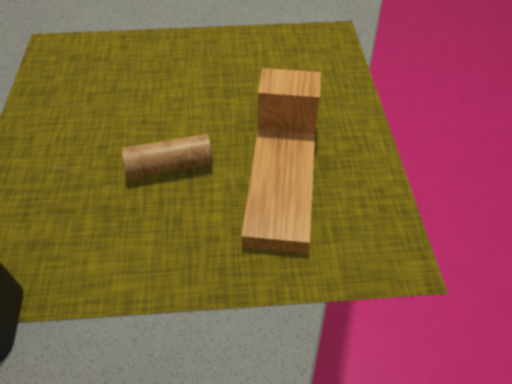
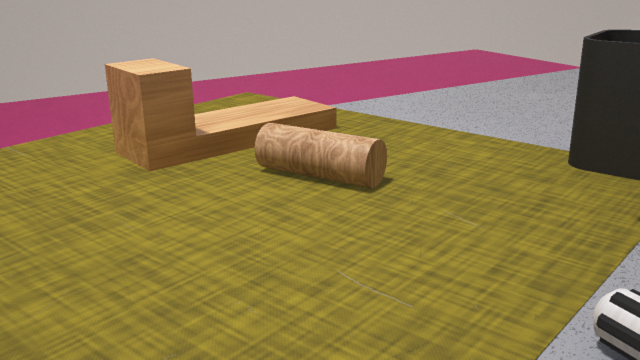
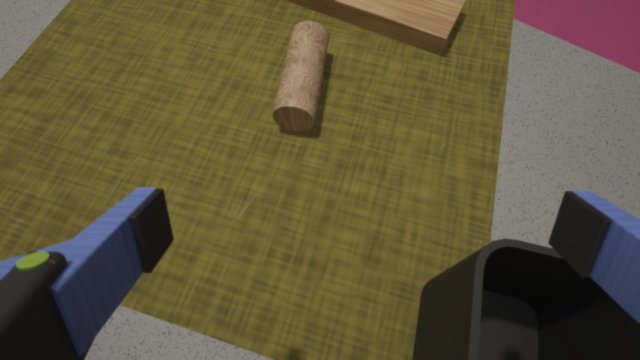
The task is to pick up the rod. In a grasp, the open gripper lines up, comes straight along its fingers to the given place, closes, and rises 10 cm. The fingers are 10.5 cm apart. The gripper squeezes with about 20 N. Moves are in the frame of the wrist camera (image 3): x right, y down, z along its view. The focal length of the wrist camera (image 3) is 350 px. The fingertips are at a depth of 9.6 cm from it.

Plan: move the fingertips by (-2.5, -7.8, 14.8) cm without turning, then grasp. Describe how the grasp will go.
It slips out of the fingers as they lift.

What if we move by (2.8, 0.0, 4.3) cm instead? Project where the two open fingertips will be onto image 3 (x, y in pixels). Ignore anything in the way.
(286, 203) and (552, 205)

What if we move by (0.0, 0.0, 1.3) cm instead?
(187, 210) and (526, 212)

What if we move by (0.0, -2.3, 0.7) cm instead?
(179, 133) and (539, 134)

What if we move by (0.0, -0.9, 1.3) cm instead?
(188, 181) and (525, 184)

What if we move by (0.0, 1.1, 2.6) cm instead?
(201, 239) and (504, 242)

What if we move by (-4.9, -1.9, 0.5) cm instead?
(7, 148) and (372, 150)

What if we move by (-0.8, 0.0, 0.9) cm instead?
(153, 211) and (507, 214)

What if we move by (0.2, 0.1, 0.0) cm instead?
(178, 218) and (563, 221)
